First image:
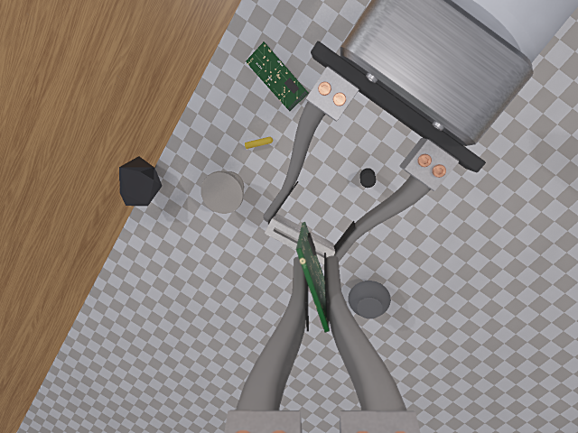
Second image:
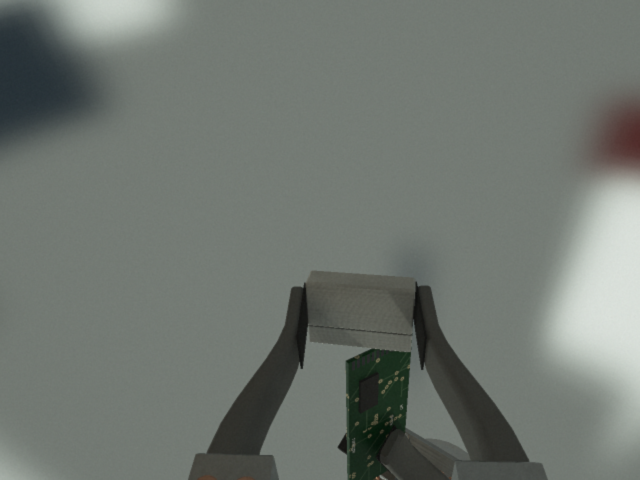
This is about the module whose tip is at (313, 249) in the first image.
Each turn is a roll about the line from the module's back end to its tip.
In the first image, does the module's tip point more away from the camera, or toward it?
away

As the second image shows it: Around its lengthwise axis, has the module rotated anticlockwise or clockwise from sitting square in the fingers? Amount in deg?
clockwise, 17 deg

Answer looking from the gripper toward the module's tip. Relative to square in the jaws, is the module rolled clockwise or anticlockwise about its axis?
anticlockwise

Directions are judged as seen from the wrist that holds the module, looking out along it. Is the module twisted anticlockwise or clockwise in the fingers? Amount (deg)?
anticlockwise, 17 deg

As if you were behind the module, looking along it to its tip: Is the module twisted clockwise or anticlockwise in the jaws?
anticlockwise
